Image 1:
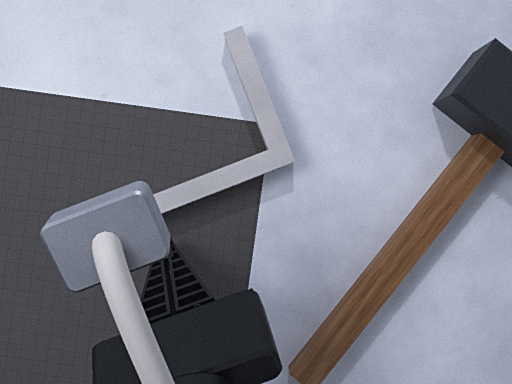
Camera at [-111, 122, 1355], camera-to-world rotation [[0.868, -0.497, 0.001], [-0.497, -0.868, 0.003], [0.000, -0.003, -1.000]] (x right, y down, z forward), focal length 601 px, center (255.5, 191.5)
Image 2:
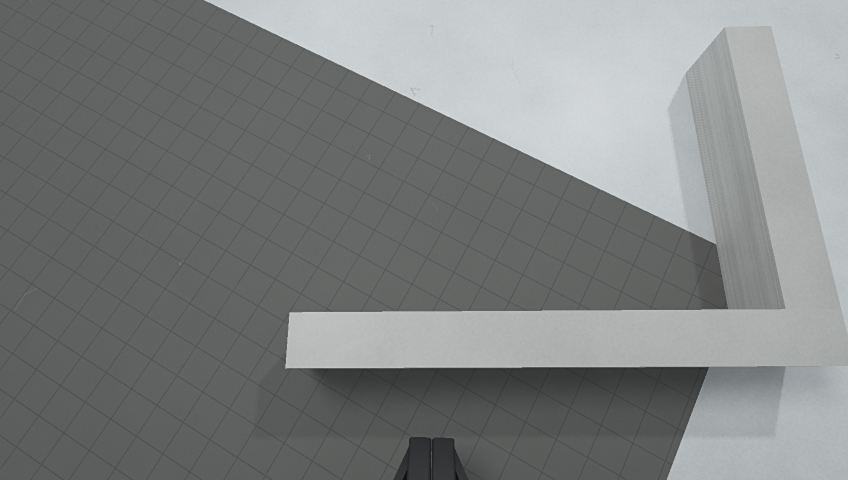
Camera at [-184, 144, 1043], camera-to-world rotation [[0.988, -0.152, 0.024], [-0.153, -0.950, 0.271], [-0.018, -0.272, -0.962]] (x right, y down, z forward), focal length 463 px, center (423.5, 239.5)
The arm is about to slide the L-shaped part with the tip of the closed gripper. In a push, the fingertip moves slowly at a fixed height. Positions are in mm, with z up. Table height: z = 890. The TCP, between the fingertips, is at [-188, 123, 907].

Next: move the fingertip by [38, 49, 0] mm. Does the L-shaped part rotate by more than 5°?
Yes.

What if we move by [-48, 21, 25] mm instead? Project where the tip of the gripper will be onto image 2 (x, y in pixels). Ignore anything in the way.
[206, 407]

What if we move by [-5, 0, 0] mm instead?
[412, 456]
